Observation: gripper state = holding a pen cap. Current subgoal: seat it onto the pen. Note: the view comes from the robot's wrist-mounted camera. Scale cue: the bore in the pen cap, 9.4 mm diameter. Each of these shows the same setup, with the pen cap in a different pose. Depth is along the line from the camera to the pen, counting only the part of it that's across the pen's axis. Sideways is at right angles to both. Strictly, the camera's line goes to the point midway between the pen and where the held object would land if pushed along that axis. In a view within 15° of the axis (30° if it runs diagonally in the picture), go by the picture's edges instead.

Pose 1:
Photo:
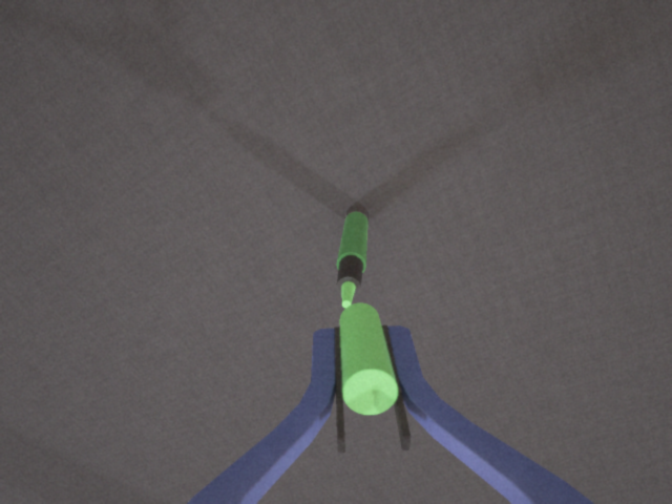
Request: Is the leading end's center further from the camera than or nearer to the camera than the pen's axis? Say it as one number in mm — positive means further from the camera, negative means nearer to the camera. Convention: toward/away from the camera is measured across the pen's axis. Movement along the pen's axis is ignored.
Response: -1

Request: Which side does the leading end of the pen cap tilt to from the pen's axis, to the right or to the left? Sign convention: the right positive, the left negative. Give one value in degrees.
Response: -6
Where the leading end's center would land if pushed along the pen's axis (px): (360, 302)
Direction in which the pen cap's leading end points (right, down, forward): [-0.01, -0.31, 0.95]

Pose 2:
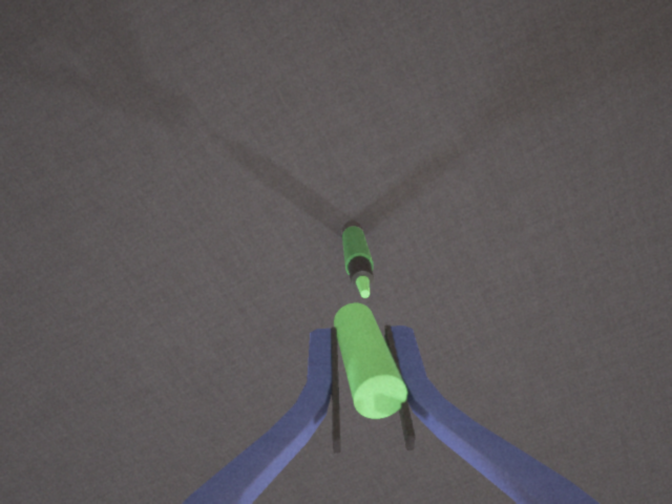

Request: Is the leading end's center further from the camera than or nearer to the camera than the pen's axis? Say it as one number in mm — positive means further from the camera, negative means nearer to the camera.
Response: 1

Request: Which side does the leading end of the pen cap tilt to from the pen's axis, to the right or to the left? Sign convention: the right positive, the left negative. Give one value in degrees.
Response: -7
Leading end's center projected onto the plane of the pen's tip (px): (351, 299)
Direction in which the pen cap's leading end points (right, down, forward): [-0.14, -0.35, 0.93]

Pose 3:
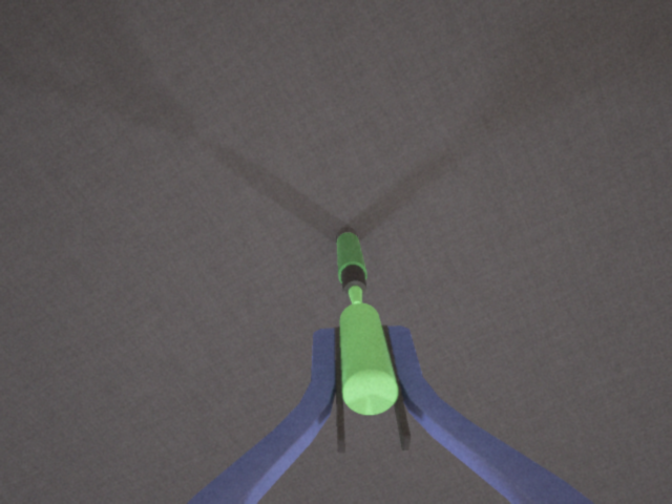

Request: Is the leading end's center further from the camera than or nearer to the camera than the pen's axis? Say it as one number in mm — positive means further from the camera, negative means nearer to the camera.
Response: 0

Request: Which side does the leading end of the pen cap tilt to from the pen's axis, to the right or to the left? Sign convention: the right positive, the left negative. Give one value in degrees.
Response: 0
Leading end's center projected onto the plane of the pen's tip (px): (357, 305)
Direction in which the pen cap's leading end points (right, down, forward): [-0.01, -0.31, 0.95]

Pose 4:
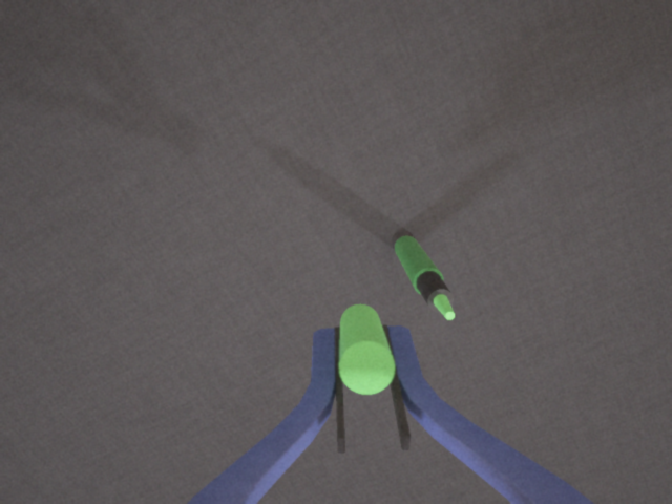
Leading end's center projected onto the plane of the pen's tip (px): (359, 321)
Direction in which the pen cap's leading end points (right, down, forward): [0.02, -0.10, 1.00]

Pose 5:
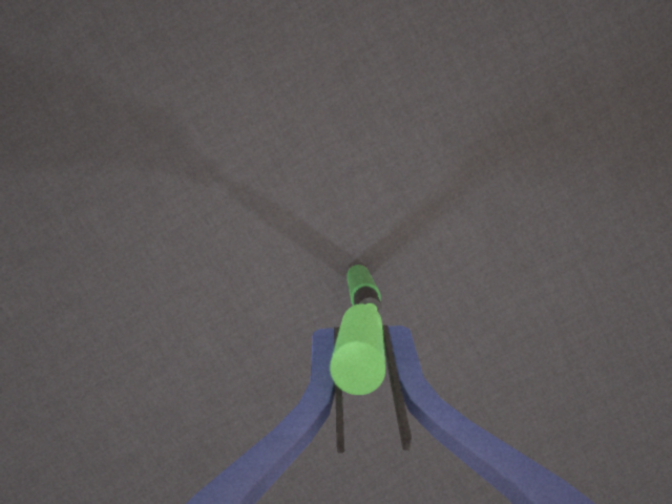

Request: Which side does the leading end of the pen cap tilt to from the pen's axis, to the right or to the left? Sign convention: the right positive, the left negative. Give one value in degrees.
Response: 6
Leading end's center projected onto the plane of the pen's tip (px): (361, 321)
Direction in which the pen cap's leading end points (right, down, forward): [0.10, -0.10, 0.99]
